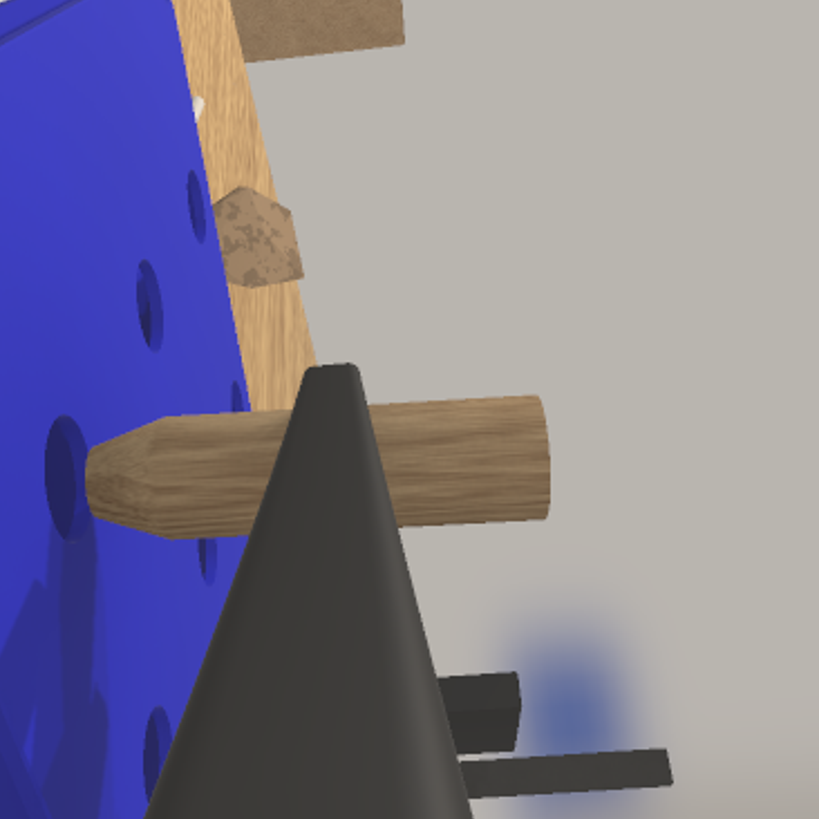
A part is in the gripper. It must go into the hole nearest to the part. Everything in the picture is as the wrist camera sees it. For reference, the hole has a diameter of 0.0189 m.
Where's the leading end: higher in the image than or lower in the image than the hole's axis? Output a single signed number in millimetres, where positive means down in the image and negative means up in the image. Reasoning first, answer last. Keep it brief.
Leading end at [96, 482], hole at [69, 478]
Gap along the axis ≈ 2.7 mm
Pushed straight in, it lands at [78, 483]
Its miss has a component of 5.7 px down in the image
Scale that way ≈ 6.78 px/mm
Offset = 5.7 / 6.78 = 0.8 mm
Final answer: +0.8

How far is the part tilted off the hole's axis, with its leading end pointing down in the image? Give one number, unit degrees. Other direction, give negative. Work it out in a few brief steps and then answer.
Leading end at [96, 482]
50 mm back along its center line: [431, 463]
If it were straight, that would be at [431, 453]
The difference has a component of 10.2 px down in the image
At about 6.83 px/mm, that's 10.2 / 6.83 = 1.5 mm
Its tail end leans asin(1.5 / 50) = 2° that way, so its leading end points up in the image
Final answer: -2

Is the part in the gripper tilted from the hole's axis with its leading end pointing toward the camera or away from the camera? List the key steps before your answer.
If it were straight, the part would be seen about 71° from end-on
It's seen about 73° from end-on
Its tail end leans 73 - 71 = 2° away from the camera, so its leading end points toward the camera
Final answer: Toward

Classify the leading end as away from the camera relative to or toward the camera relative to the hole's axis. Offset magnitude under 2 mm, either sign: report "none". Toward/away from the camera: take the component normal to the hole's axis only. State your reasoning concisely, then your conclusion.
Leading end at [96, 482], hole at [69, 478]
Gap along the axis ≈ 2.7 mm
Pushed straight in, it lands at [78, 483]
Its miss has a component of 8.5 px away from the camera
Scale that way ≈ 2.44 px/mm
Offset = 8.5 / 2.44 = 3.5 mm
Final answer: Away

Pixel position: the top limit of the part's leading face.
[94, 446]

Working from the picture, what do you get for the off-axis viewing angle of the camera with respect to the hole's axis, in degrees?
70

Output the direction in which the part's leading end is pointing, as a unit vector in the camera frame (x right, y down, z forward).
[-1.00, 0.06, 0.04]

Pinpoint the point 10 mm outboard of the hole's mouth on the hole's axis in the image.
[137, 472]

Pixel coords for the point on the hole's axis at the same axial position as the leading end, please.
[88, 477]
